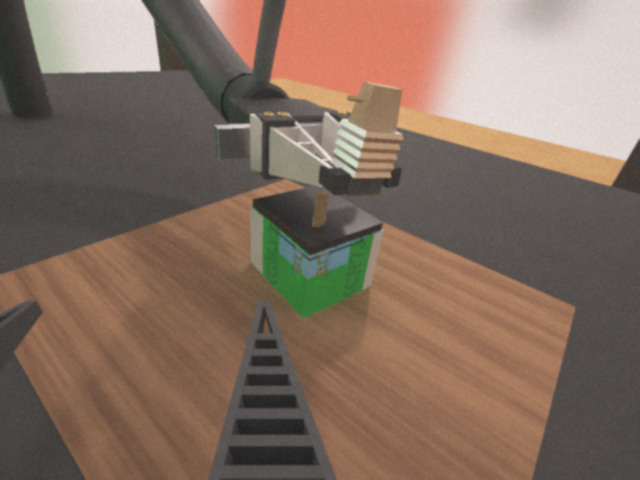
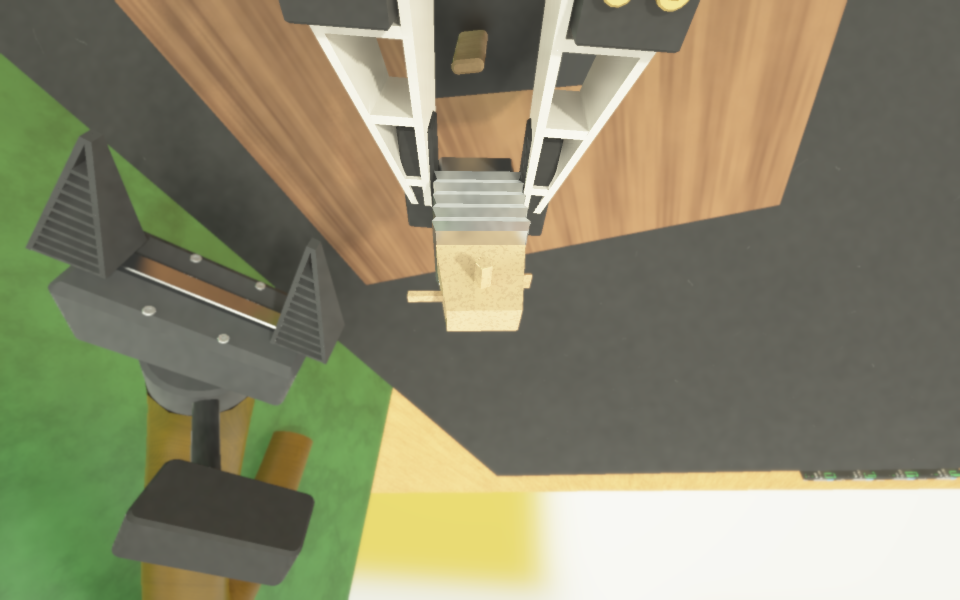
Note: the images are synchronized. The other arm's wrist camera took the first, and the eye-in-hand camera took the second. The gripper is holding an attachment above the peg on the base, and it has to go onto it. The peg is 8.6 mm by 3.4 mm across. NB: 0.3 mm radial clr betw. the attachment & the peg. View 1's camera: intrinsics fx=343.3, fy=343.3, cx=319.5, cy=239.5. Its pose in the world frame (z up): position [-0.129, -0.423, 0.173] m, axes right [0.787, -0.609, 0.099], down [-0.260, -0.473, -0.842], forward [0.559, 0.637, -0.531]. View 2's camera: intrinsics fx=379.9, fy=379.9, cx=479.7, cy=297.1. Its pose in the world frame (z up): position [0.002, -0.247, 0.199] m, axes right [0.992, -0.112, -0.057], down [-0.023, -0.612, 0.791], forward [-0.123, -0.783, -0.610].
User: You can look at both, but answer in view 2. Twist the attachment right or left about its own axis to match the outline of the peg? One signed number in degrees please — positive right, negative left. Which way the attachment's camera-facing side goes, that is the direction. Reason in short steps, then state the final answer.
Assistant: Across its leading end, its midline runs from (439, 179) to (510, 180)
Matched to the peg, that would run from (440, 184) to (510, 175)
So it's rolled about 9° right
=> -9
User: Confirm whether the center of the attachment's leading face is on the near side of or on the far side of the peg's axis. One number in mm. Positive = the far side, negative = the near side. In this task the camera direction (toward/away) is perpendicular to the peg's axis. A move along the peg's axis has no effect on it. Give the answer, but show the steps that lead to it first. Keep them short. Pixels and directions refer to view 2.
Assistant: View 2: leading end at (475, 180), peg at (467, 67)
View 1: leading end at (355, 189), peg at (322, 193)
Let g be the gap along the axis, d the offset away from view 2's camera, and s the offset to the right in view 2
s ≈ 6.3 mm
In view 2 it looks 26.9 mm out along the axis: 0.37 g + 0.93 d - 0.07 s = 26.9
In view 1 it looks 3.8 mm out along the axis: 0.91 g - 0.37 d + 0.18 s = 3.8
Solving: g = 12.8 mm, d = 24.3 mm
=> 24.3
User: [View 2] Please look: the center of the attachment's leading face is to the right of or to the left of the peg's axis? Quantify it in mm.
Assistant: 6.3 mm right
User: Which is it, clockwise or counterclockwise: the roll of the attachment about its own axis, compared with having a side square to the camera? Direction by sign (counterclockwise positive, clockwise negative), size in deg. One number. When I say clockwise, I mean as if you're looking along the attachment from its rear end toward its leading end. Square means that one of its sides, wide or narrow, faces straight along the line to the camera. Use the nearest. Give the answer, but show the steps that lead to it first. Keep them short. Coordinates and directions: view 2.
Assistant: Across its leading end, its midline runs from (439, 179) to (510, 180)
Square to the camera, that would run from (439, 182) to (510, 178)
So it's rolled about 5° clockwise
=> -5
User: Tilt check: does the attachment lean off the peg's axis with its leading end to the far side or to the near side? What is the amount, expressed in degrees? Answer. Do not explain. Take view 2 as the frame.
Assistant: 0°
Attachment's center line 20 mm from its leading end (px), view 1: (365, 150)
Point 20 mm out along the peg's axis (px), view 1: (326, 159)
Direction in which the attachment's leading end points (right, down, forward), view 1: [-0.20, 0.85, 0.49]
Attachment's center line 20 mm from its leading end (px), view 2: (477, 228)
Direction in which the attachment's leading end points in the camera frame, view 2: [-0.05, -0.80, 0.59]
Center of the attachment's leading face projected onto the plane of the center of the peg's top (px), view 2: (477, 155)
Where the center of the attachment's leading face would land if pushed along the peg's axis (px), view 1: (351, 211)
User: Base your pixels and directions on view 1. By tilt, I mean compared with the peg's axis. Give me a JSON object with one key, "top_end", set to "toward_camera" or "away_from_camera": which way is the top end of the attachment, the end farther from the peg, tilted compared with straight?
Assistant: {"top_end": "away_from_camera"}
